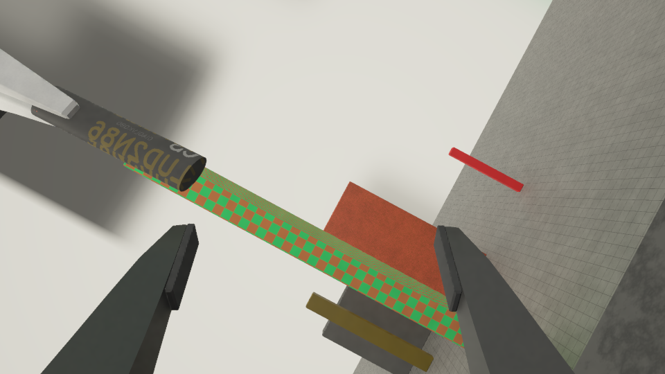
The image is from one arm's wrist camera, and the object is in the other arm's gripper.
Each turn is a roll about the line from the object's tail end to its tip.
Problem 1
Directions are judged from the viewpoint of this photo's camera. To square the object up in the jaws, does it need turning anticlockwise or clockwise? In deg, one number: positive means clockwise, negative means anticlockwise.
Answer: -6
